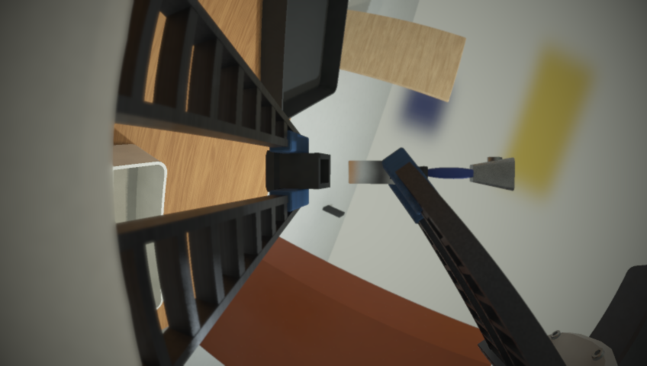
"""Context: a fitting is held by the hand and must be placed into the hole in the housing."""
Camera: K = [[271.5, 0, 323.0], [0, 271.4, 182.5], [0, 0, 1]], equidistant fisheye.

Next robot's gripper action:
It's lined up and straight, so slide it straight in.
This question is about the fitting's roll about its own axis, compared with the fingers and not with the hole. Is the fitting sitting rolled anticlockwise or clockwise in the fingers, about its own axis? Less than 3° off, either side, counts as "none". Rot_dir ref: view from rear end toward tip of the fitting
anticlockwise
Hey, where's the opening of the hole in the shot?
(324,171)
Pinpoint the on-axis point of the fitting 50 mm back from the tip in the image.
(479,173)
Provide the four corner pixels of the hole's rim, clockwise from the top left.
(320,158), (328,159), (328,182), (320,183)
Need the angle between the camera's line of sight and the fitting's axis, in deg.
76°
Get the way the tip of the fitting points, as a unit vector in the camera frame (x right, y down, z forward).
[-0.94, -0.02, 0.34]
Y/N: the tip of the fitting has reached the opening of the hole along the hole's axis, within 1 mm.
no
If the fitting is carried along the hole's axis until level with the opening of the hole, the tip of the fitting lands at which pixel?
(324,171)
